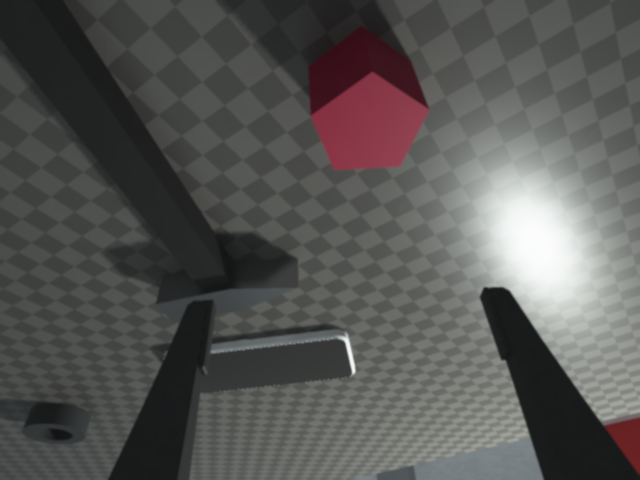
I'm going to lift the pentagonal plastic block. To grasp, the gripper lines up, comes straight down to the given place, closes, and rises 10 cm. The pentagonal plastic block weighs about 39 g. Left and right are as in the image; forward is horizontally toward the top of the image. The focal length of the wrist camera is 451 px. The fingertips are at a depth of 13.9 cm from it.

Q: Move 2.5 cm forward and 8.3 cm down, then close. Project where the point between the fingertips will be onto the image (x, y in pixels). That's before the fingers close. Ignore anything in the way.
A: [333, 85]

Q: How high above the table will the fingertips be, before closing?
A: 1.5 cm

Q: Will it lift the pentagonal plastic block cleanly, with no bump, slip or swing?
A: Yes
